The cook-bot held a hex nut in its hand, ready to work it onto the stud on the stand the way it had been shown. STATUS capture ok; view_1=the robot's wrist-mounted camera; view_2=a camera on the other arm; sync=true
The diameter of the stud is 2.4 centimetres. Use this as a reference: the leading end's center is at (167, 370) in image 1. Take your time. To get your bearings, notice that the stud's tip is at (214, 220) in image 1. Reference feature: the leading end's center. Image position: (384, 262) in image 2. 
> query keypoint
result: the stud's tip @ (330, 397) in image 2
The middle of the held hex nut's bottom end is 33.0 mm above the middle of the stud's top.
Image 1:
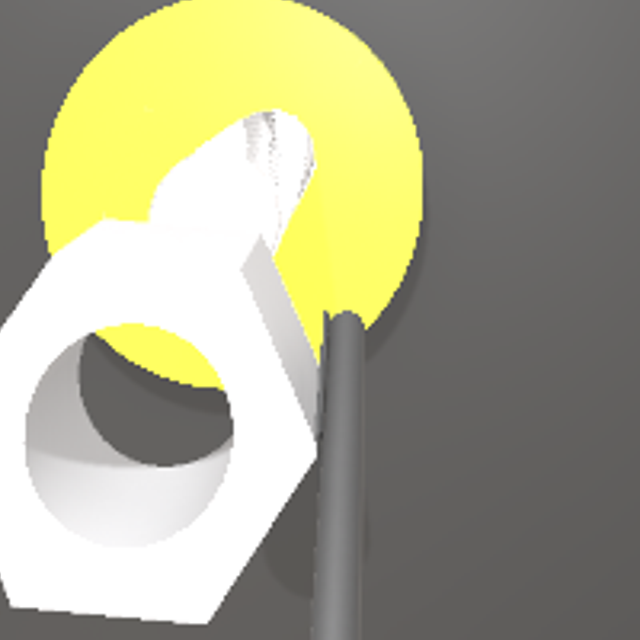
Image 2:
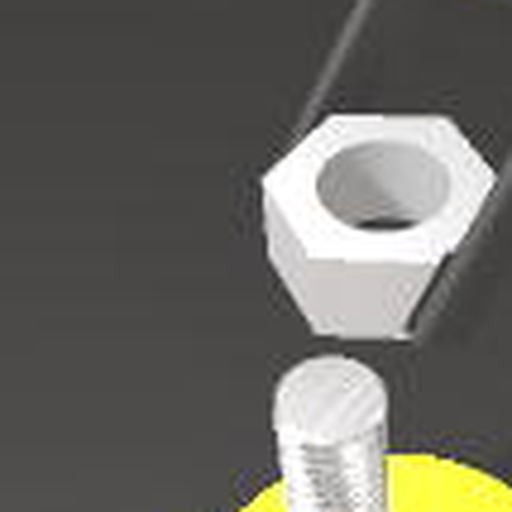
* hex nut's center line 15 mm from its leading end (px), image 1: (140, 415)
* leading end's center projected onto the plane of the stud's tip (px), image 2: (386, 371)
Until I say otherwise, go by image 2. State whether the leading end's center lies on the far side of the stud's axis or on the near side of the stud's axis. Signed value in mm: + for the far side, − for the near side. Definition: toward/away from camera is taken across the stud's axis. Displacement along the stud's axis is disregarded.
6
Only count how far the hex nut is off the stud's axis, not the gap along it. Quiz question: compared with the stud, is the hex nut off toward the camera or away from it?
Away from it
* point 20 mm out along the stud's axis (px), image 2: (325, 334)
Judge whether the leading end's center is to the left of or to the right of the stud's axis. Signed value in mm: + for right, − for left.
12
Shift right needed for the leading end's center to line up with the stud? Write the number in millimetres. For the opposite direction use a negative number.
-12
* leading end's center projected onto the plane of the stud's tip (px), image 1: (211, 301)
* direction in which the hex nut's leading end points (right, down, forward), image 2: [-0.01, 0.80, 0.60]
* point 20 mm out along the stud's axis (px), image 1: (191, 247)
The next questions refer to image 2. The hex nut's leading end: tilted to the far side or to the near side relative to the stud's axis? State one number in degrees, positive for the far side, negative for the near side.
0
